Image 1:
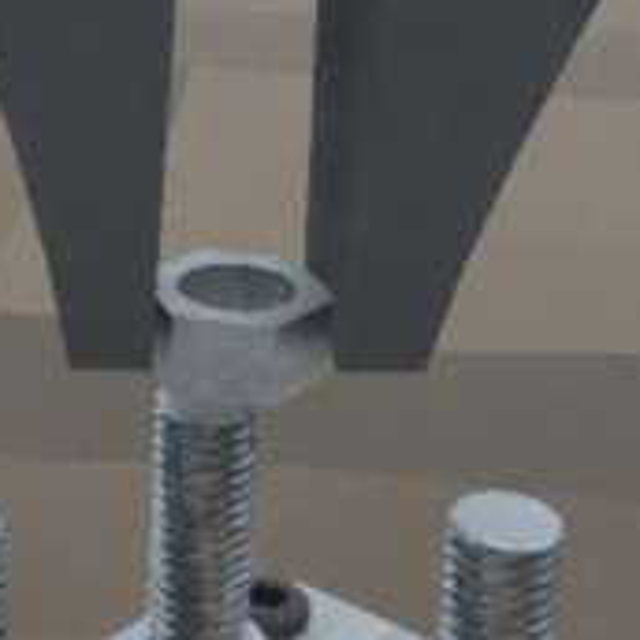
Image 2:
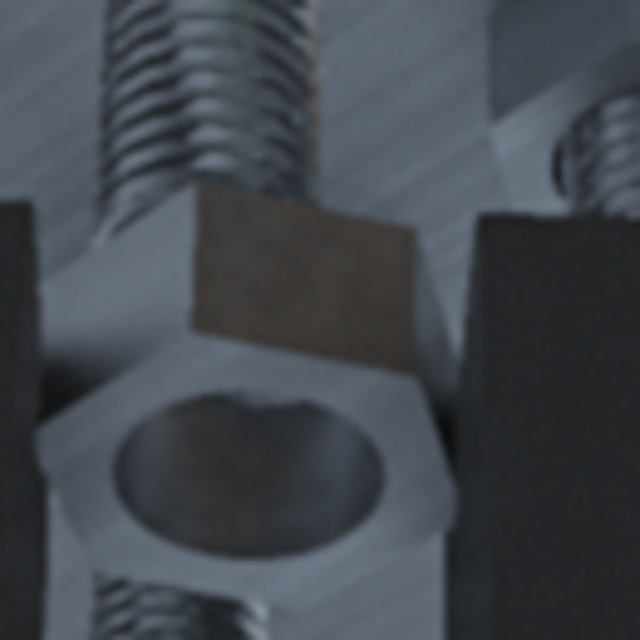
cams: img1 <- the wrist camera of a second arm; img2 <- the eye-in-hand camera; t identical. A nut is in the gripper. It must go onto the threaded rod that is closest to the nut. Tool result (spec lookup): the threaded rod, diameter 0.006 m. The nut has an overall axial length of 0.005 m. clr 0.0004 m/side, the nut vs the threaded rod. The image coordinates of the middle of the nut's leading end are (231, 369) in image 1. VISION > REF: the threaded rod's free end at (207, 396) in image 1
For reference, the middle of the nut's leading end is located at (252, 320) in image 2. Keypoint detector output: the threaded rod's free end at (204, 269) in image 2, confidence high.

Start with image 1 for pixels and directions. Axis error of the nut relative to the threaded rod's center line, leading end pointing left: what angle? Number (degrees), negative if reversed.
0.0
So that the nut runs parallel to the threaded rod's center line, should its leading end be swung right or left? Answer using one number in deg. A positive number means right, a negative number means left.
0.0
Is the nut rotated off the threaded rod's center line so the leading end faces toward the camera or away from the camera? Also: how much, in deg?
0.0°
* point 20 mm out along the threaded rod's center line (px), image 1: (224, 62)
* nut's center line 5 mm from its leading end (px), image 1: (236, 288)
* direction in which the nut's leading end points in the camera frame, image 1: [0.00, 0.94, 0.33]
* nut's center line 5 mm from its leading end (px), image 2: (248, 475)
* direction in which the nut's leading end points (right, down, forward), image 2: [0.02, -0.79, 0.61]
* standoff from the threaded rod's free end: 1.7 mm
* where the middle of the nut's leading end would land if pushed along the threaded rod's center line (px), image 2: (254, 270)
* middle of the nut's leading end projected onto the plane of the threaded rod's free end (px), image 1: (230, 396)
